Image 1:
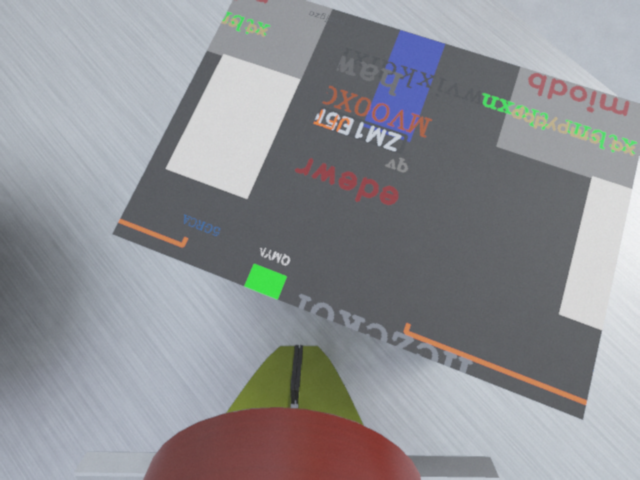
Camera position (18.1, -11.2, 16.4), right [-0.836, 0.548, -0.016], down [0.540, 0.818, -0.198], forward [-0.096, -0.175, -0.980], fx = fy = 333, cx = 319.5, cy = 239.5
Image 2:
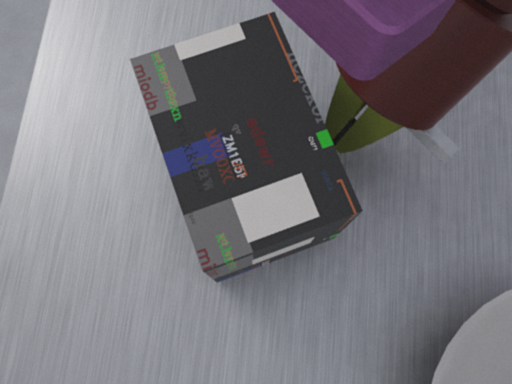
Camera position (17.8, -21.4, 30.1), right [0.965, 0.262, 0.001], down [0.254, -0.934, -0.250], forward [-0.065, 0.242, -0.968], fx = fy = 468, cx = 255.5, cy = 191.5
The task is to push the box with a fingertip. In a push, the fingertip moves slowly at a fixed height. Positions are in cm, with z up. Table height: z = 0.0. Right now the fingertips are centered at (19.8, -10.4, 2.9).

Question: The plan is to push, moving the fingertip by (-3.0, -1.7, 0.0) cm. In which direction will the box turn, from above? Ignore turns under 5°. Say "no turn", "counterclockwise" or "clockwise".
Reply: no turn

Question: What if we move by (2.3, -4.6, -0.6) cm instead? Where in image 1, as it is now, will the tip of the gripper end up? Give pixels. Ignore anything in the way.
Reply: (196, 286)

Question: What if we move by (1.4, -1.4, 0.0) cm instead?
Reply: (249, 340)
